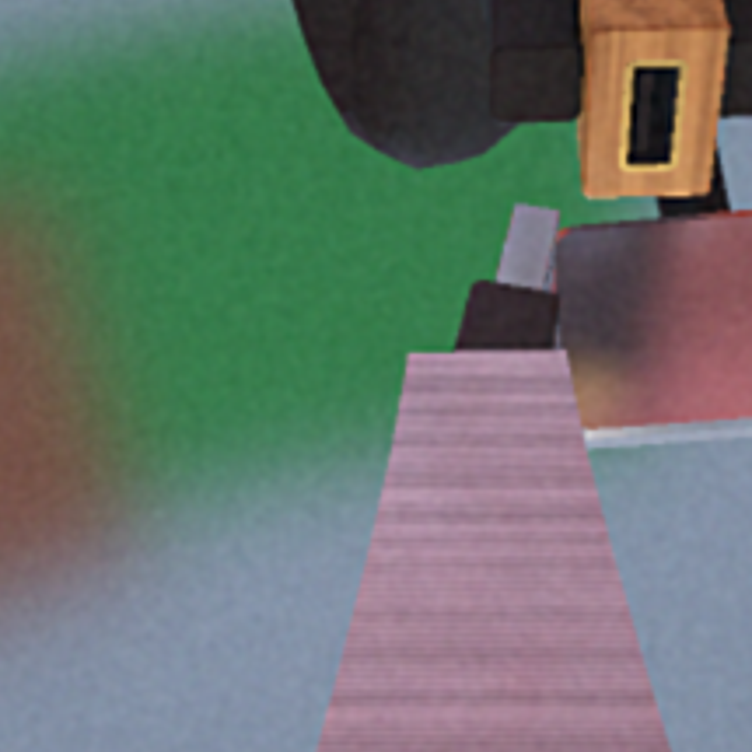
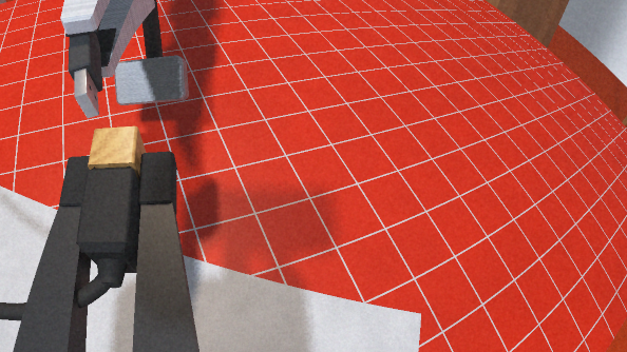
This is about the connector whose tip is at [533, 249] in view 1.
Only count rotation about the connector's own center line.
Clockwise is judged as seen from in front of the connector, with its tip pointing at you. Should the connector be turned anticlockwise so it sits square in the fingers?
no

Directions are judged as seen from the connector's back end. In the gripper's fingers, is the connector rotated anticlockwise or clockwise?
clockwise
